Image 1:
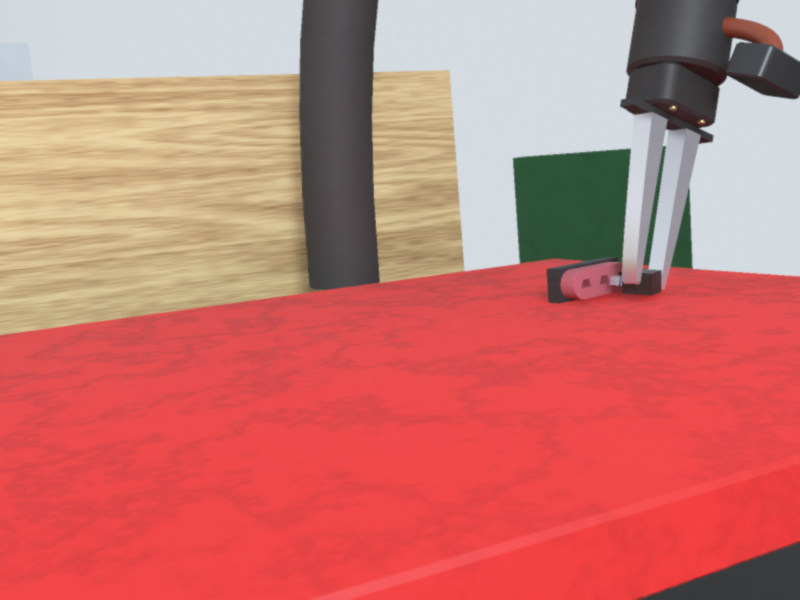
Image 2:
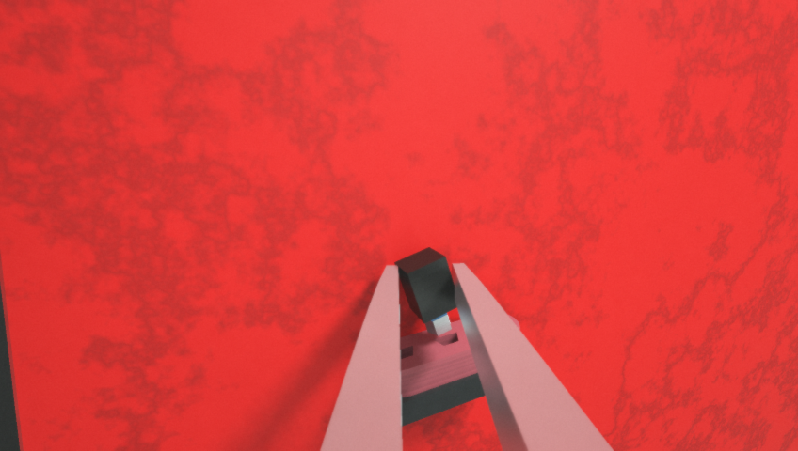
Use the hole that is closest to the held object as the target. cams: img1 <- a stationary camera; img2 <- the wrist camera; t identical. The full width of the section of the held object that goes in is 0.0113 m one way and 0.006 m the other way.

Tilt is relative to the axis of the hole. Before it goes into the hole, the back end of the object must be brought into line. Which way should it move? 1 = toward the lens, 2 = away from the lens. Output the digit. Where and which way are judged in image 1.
1
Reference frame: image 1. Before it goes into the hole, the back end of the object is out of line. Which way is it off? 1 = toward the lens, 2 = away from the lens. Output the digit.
2
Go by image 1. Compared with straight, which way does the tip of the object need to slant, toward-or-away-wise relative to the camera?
Away from the camera
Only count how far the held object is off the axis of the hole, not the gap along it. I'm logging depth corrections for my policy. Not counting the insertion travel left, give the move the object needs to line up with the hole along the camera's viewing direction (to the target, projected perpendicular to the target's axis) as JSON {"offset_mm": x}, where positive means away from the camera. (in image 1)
{"offset_mm": -2.5}
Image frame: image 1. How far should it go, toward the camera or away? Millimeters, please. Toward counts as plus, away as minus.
+2.5 mm
